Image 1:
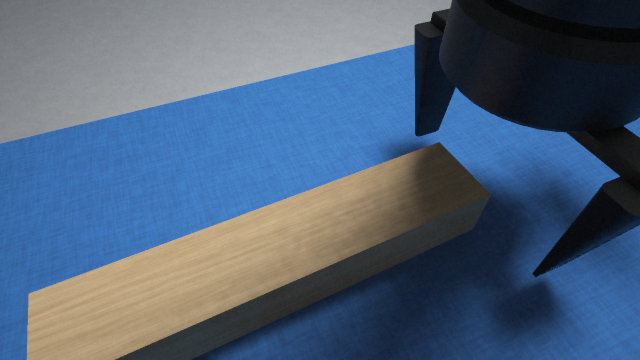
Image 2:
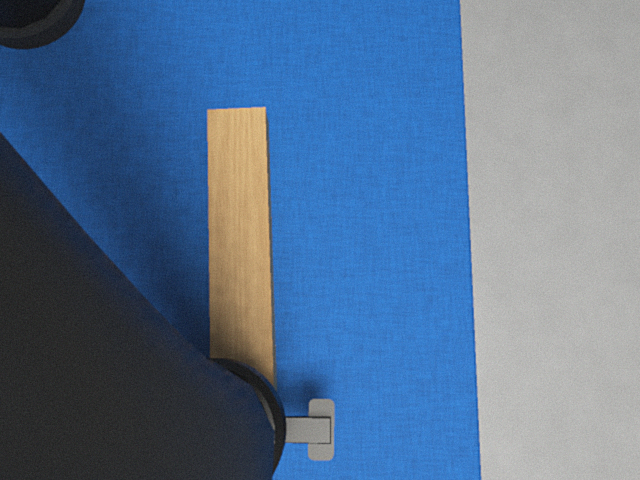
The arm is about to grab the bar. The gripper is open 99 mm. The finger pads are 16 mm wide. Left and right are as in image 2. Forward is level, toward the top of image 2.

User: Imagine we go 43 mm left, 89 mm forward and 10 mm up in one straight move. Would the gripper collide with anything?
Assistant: Yes.
